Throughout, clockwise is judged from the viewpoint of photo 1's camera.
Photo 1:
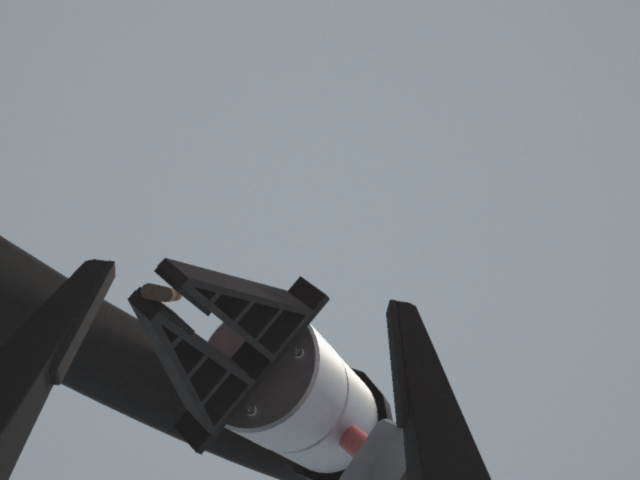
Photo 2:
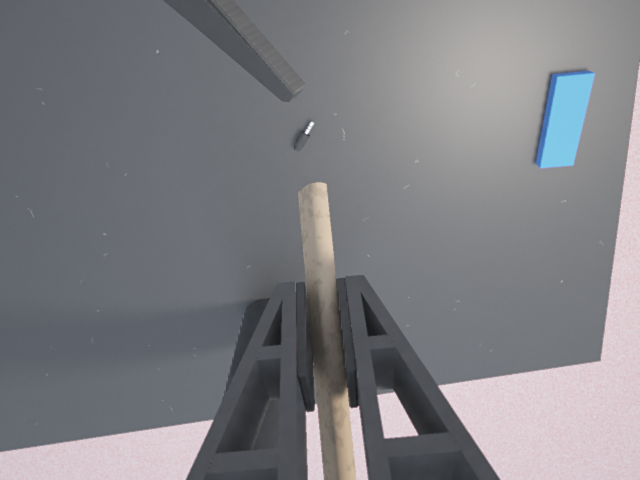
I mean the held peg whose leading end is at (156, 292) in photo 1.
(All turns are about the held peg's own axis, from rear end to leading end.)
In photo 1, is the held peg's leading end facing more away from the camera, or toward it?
Toward

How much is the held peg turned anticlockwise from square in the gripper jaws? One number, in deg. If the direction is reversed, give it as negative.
28
